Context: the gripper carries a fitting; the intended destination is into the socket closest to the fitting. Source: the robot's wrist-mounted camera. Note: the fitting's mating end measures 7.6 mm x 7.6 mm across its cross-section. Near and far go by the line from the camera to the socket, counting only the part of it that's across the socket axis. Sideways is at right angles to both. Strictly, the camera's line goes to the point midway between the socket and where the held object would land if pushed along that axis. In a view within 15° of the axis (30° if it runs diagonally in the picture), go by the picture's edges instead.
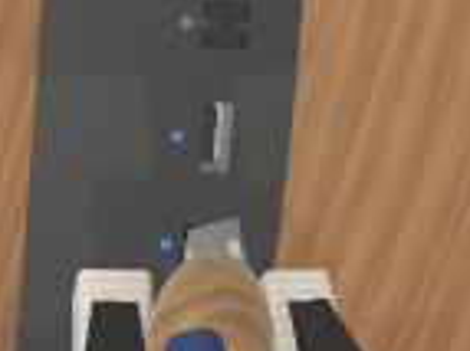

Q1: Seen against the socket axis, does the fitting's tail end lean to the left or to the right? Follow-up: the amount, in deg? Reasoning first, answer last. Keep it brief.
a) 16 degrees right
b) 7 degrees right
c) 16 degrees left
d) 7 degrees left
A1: Tip at [218, 245]
30 mm back along its center line: [212, 321]
If it were straight, that would be at [246, 323]
The difference has a component of 31.6 px to the left
At about 8.55 px/mm, that's 31.6 / 8.55 = 3.7 mm
Its tail end leans asin(3.7 / 30) = 7° that way, so its tip points to the right
Answer: d
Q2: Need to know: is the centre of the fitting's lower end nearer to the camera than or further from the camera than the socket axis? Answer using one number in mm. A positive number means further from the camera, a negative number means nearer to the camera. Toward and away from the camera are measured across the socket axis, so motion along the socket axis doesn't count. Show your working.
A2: Tip at [218, 245], socket at [204, 245]
Gap along the axis ≈ 19.1 mm
Pushed straight in, it lands at [206, 211]
Its miss has a component of 31.5 px nearer to the camera
Scale that way ≈ 5.3 px/mm
Offset = 31.5 / 5.3 = 5.9 mm
Answer: -5.9
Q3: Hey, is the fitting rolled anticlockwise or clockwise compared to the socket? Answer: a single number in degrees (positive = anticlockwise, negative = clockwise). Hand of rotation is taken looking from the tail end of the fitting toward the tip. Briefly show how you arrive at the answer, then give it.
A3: Across its tip, its midline runs from [194, 251] to [242, 239]
Matched to the socket, that would run from [194, 243] to [243, 247]
So it's rolled about 20° anticlockwise
Answer: 20
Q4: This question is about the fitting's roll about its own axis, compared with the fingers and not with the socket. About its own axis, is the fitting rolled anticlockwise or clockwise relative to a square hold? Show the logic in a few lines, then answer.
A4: Across its tip, its midline runs from [194, 251] to [242, 239]
Square in the fingers, that would run from [194, 243] to [243, 247]
So it's rolled about 20° anticlockwise
Answer: Anticlockwise
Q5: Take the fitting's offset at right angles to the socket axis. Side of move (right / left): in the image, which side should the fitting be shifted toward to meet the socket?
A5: Left
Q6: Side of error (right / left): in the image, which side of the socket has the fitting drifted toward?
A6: Right
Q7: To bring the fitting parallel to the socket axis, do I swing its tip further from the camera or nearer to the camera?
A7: Nearer
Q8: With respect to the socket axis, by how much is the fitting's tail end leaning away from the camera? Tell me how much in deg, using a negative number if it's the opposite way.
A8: -3
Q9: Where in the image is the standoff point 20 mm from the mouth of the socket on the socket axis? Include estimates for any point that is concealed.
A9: [217, 285]
